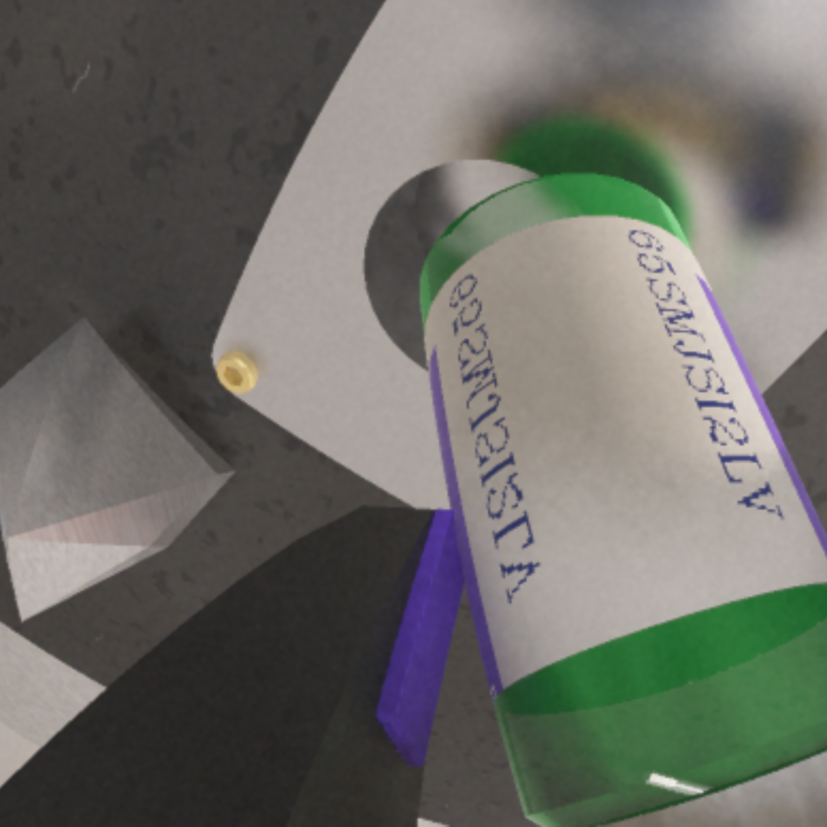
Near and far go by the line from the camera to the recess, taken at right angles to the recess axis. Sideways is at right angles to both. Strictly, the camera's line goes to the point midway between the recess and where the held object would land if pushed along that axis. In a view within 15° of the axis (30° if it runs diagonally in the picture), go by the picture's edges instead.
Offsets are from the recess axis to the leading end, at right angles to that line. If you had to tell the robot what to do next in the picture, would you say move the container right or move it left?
I'd say move it left.
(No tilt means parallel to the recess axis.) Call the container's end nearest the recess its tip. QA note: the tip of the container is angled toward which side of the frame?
Left
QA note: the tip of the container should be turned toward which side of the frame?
Right
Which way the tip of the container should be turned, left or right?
It should be turned to the right.
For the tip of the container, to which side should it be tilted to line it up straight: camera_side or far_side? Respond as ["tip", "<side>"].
["tip", "far_side"]
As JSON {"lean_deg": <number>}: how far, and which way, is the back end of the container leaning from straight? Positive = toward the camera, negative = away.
{"lean_deg": -13.9}
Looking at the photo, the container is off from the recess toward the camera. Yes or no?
Yes
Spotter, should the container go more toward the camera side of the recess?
No
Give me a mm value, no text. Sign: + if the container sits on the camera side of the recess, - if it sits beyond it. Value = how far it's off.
8.8
